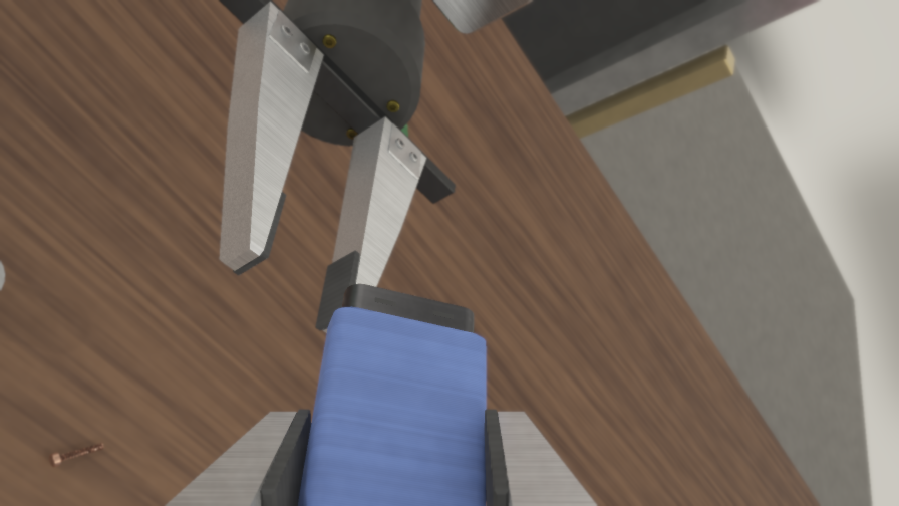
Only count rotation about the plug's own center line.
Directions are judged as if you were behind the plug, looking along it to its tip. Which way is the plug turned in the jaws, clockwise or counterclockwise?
Clockwise
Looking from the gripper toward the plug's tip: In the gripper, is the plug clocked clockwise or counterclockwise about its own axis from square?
Clockwise
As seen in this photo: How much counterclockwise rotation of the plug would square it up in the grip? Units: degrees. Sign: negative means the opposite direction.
20
